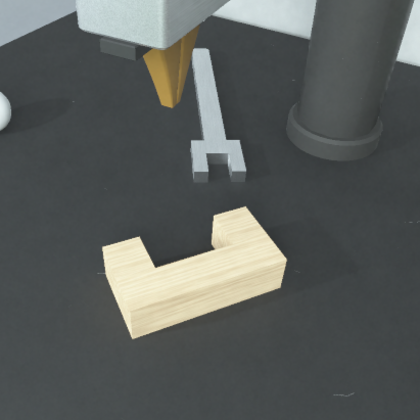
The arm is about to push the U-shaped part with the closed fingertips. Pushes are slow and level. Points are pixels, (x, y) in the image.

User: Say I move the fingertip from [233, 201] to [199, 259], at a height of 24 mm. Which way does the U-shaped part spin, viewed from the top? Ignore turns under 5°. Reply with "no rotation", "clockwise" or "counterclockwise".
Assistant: clockwise
